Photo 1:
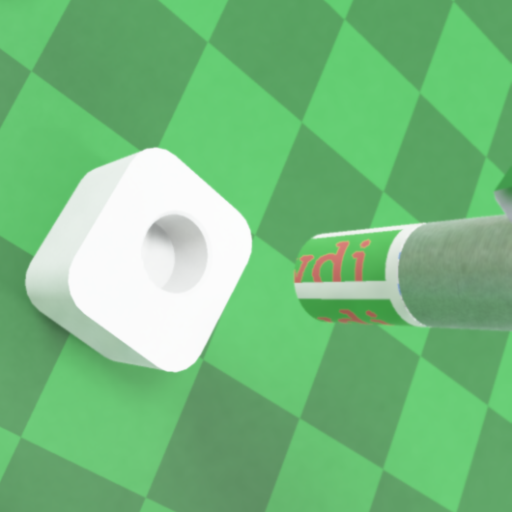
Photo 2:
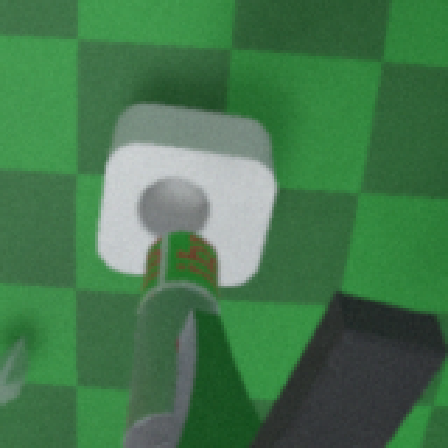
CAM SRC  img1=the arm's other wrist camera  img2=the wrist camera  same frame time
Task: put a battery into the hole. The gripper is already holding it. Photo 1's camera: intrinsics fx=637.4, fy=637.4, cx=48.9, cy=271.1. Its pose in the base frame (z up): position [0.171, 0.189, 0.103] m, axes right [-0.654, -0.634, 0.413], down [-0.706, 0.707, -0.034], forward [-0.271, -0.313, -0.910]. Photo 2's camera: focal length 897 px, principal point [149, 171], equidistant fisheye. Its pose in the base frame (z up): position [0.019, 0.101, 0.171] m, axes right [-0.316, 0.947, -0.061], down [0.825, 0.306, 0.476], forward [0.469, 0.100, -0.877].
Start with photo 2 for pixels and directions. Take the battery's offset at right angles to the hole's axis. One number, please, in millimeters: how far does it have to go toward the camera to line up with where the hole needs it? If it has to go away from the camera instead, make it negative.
-7.9 mm

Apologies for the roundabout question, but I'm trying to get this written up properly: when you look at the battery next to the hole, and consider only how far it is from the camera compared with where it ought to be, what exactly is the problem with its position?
It's too close to the camera
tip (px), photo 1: [325, 278]
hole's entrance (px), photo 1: [177, 253]
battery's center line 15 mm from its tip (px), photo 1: [410, 275]
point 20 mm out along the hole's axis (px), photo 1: [245, 246]
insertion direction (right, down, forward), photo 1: [-0.41, 0.03, 0.91]
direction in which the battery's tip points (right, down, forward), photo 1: [-0.41, 0.03, 0.91]
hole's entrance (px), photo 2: [174, 210]
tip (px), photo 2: [182, 261]
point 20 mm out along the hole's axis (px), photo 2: [170, 259]
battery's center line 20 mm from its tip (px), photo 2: [178, 325]
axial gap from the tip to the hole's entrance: 32.0 mm
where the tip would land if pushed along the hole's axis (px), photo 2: [186, 181]
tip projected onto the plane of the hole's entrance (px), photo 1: [201, 281]
